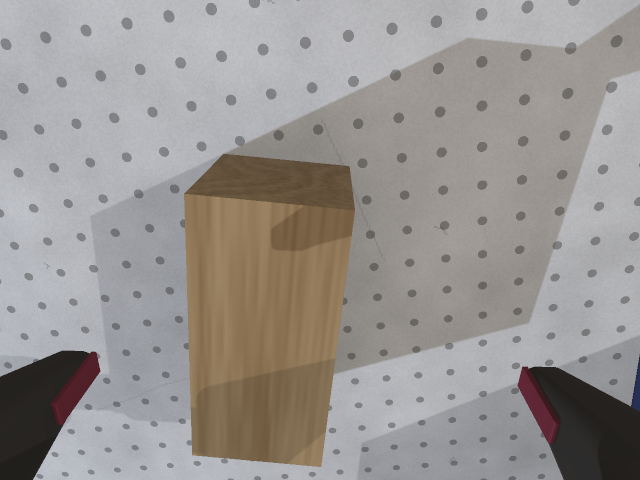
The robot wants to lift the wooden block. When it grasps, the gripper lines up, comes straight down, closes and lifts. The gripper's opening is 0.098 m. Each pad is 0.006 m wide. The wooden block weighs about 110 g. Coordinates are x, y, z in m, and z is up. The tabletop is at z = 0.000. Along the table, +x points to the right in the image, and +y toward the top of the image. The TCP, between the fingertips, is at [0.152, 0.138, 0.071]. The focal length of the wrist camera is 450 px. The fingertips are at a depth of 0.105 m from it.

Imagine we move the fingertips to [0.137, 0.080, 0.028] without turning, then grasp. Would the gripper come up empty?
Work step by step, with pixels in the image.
Open fingertips: [143, 412] and [406, 421]
Their height above the table: 0.028 m
Way in: clear.
The fingers overlap it by 0.017 m from their tips.
Width at the pads: 0.043 m
Once gripped, the pads press on it head-on.
Weight: about 110 g
Center of mass: [271, 308], 0.045 m horizontally from the middle of where it's gripped
The pads can hold that.
Answer: No
